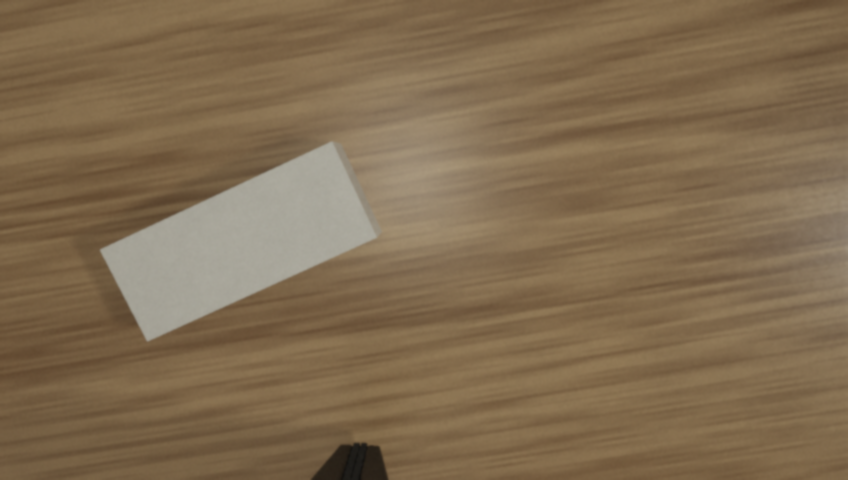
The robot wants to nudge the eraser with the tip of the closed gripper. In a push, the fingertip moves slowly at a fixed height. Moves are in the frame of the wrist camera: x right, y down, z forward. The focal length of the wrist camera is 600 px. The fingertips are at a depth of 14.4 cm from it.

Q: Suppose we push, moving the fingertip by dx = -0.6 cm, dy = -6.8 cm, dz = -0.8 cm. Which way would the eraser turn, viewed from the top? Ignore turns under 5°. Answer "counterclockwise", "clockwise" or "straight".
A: counterclockwise
